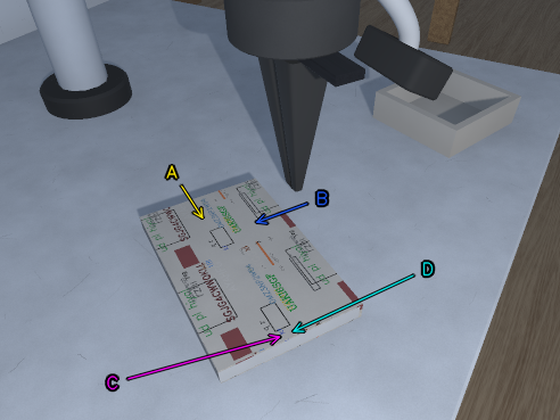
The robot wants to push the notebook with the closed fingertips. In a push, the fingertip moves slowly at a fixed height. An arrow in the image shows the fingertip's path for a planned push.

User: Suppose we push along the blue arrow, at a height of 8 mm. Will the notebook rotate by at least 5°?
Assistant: Yes.
